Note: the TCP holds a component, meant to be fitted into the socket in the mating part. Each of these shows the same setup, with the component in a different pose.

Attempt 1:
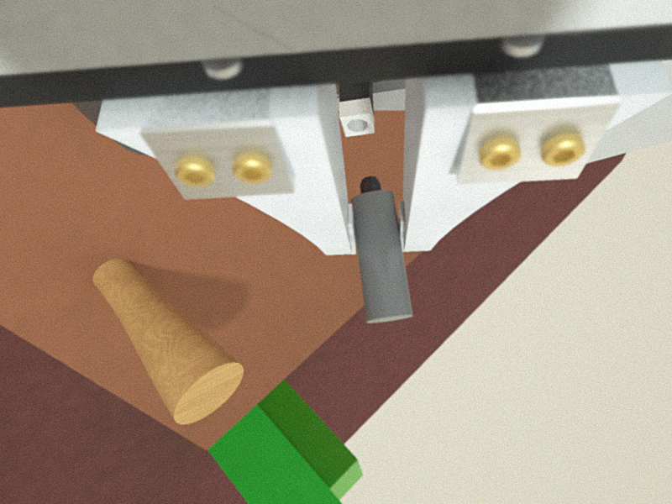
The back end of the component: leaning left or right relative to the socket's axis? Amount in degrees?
6° right

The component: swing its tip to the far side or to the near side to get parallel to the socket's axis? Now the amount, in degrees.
10° to the far side
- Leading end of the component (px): (369, 179)
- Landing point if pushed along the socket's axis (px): (366, 107)
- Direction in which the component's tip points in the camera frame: [-0.11, -0.96, 0.26]

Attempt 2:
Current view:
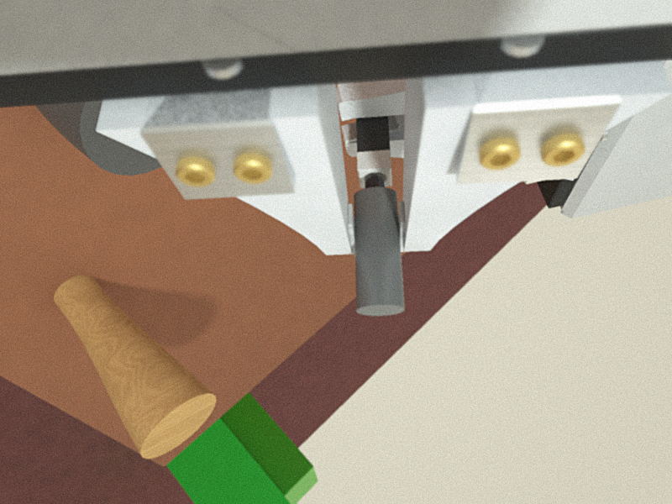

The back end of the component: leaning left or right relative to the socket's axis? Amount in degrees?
0°

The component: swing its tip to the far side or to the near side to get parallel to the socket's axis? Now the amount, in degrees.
0°
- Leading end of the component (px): (374, 179)
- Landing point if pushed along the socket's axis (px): (374, 173)
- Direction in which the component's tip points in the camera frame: [-0.01, -0.90, 0.43]

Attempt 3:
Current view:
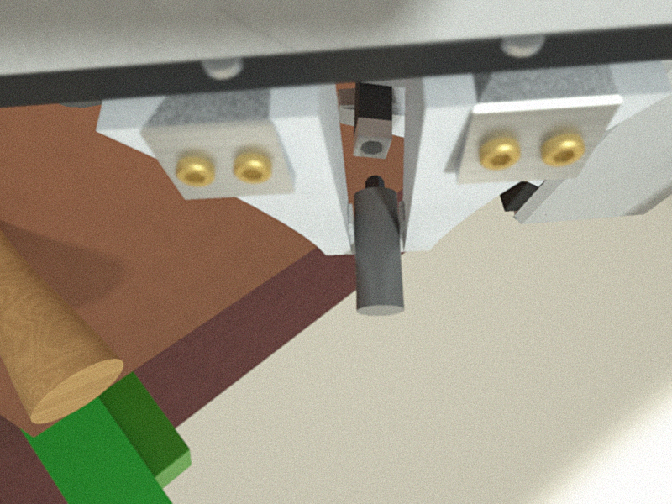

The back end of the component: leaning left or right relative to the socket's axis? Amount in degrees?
3° right

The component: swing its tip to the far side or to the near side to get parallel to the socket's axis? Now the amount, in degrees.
1° to the near side
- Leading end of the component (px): (374, 179)
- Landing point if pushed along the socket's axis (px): (374, 157)
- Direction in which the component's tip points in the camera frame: [-0.01, -0.91, 0.42]

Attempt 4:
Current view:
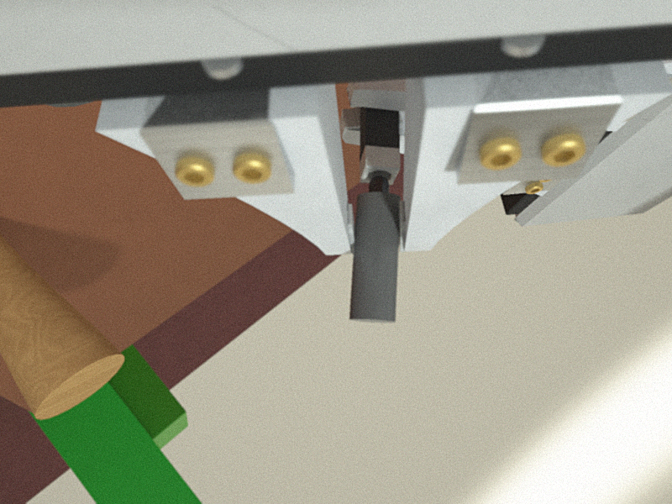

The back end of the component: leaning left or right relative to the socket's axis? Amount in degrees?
3° left

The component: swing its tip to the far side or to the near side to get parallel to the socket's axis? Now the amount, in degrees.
7° to the far side
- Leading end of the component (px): (379, 178)
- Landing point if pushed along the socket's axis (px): (379, 175)
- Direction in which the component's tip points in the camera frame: [0.07, -0.97, 0.21]
